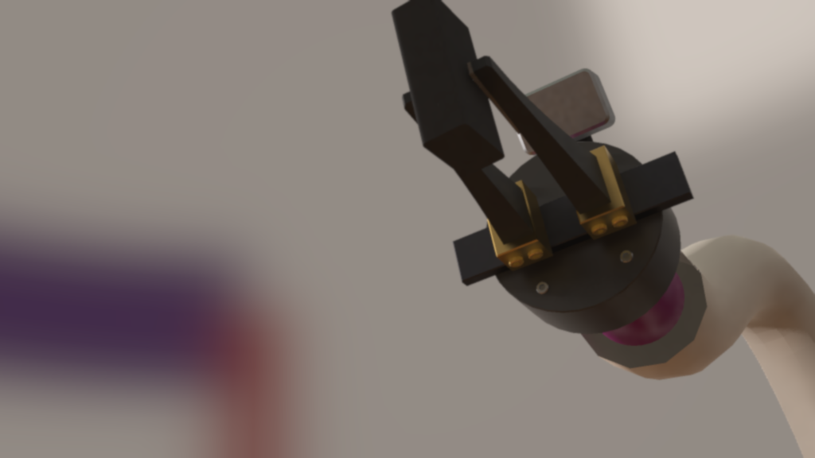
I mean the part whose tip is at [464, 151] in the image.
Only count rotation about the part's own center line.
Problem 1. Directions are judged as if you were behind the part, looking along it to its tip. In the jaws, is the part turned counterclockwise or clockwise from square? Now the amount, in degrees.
clockwise, 4 degrees
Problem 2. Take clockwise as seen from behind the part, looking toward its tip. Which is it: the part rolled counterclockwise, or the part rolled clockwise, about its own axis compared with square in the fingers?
clockwise
